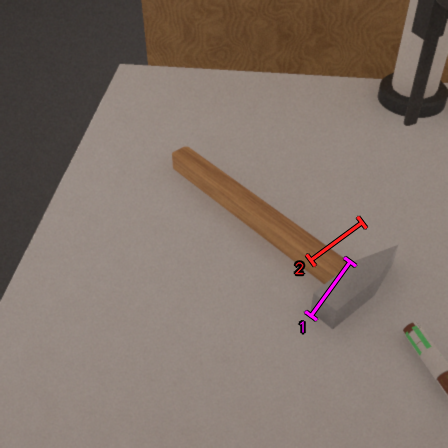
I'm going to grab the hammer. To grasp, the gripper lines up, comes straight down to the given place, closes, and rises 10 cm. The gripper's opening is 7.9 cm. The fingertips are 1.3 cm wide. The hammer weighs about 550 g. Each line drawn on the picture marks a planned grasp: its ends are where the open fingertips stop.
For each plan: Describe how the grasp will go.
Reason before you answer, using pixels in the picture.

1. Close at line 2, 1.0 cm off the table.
Open fingertips: (310, 260) and (362, 222)
Way in: a finger hits the hammer at (313, 255).
Answer: A finger hits the hammer on the way in.
